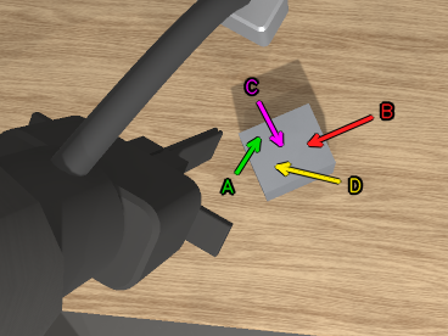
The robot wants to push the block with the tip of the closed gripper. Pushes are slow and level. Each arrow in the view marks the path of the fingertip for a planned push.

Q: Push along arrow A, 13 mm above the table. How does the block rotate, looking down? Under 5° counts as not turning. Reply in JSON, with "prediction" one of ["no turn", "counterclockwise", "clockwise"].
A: {"prediction": "clockwise"}
